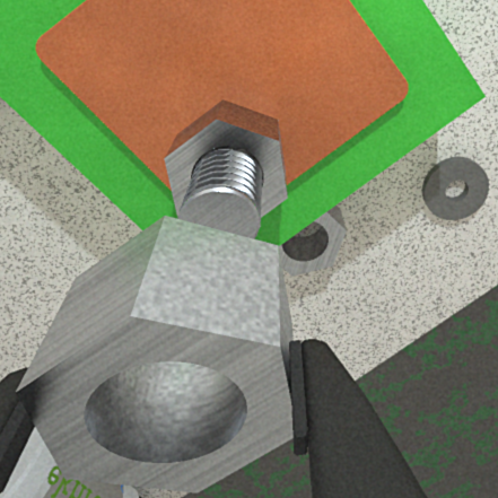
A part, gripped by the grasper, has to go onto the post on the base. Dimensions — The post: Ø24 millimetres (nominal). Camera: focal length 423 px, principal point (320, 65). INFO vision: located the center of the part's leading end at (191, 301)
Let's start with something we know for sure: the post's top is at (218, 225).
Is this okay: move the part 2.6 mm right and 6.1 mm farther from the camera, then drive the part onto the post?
No. Swing the part's rear end 6.8° closer to the camera, pivoting on its leading end. Then make that move, and slide it straight on.
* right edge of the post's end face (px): (256, 230)
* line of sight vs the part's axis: 50.2°
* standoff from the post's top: 34.5 mm
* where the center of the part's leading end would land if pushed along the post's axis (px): (213, 205)
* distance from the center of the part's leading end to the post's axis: 6.6 mm
